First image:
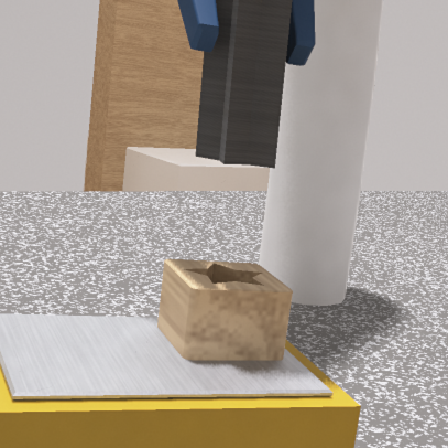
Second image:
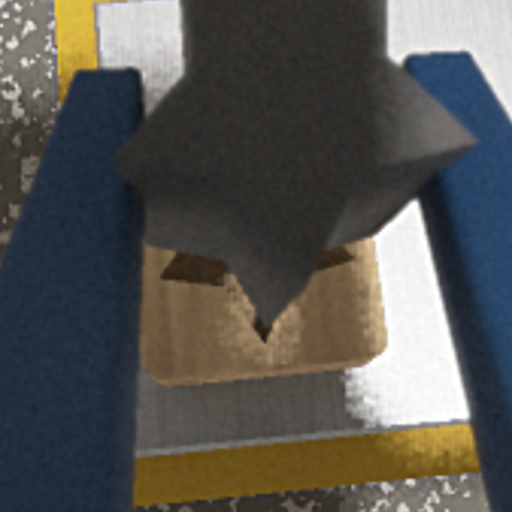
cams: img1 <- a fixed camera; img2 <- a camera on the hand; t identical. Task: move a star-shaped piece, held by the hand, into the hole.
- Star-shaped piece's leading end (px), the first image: (239, 161)
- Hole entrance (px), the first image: (227, 274)
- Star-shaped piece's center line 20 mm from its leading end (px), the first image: (245, 96)
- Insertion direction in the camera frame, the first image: [-0.15, 0.95, 0.28]
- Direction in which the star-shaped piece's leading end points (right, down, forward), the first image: [-0.12, 0.96, 0.25]
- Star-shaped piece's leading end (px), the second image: (259, 202)
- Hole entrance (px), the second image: (253, 235)
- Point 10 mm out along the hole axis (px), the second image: (254, 225)
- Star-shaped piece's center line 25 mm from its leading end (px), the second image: (269, 170)
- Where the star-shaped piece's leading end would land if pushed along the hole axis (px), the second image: (255, 245)
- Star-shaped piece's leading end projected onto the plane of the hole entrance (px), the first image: (225, 273)
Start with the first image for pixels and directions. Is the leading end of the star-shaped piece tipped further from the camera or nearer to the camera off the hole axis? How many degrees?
1.5 degrees nearer
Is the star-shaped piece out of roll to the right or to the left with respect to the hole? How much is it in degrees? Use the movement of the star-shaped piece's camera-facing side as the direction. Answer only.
2.9 degrees left
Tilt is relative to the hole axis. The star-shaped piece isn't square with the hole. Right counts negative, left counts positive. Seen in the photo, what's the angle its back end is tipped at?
1.7°
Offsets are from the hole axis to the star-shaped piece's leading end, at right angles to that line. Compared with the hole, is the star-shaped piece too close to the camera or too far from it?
Too far
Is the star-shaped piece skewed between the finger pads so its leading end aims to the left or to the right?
Right
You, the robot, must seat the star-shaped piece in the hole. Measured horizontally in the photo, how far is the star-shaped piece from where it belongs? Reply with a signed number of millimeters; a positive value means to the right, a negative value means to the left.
-1 mm
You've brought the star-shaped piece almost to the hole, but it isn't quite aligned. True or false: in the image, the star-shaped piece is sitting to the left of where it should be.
True
